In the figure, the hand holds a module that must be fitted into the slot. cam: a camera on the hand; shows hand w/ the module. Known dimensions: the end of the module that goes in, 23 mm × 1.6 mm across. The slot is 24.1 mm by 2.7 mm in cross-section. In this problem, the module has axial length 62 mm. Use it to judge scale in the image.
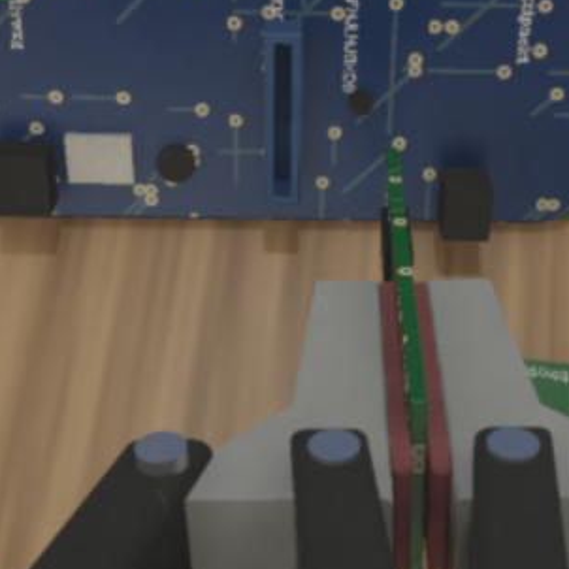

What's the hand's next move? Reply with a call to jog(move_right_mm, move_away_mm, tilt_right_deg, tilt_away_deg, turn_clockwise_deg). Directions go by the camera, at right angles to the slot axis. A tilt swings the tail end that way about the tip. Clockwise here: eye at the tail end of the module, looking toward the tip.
jog(-14.7, -11.7, 2, 1, 3)
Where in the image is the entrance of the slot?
[282, 122]
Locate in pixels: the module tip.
[390, 220]
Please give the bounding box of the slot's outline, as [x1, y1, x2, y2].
[273, 43, 292, 196]
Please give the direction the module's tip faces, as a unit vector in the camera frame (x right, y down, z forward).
[0.01, -0.48, 0.88]
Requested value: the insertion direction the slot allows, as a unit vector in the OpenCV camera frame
[-0.03, -0.48, 0.88]
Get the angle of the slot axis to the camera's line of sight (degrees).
21°
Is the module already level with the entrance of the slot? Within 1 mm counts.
no
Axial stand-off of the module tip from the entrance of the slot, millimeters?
12 mm
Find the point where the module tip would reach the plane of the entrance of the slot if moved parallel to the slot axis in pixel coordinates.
[385, 186]
